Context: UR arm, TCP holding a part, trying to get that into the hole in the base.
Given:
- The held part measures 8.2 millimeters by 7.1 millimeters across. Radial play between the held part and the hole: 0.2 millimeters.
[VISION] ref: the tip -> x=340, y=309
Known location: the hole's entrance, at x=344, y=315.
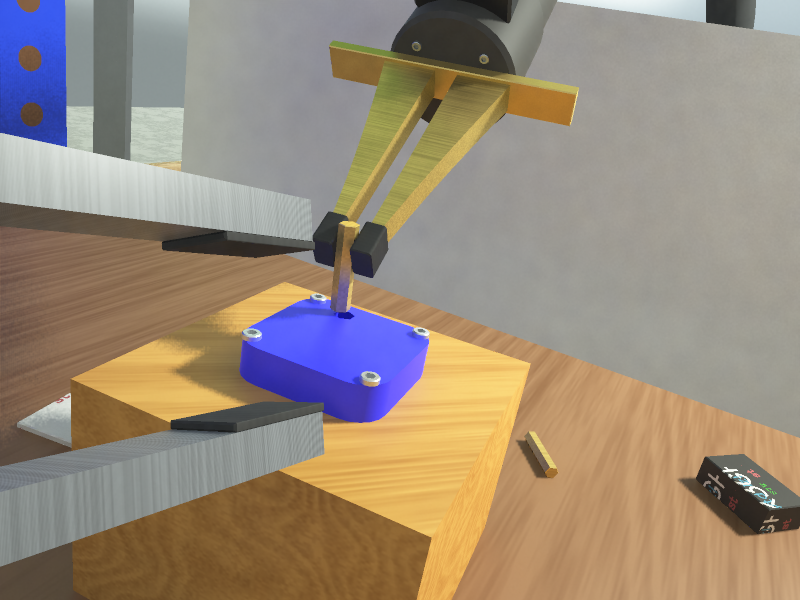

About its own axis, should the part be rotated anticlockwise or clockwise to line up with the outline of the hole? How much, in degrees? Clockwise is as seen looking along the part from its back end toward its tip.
clockwise, 3°

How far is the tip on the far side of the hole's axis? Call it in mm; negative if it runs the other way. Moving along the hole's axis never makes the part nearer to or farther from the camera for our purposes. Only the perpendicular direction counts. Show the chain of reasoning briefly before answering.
Tip at x=340, y=309, hole at x=344, y=315
Gap along the axis ≈ 1.8 mm
Pushed straight in, it lands at x=339, y=313
Its miss has a component of 1.0 px further from the camera
Scale that way ≈ 0.97 px/mm
Offset = 1.0 / 0.97 = 1.0 mm
Final answer: 1.0

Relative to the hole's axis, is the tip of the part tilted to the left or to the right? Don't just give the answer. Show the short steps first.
Tip at x=340, y=309
30 mm back along its center line: x=347, y=238
If it were straight, that would be at x=350, y=238
The difference has a component of 3.2 px to the left
At about 2.6 px/mm, that's 3.2 / 2.6 = 1.2 mm
Its back end leans asin(1.2 / 30) = 2° that way, so its tip points to the right
Final answer: right

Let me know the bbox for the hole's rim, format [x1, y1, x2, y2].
[334, 310, 354, 319]
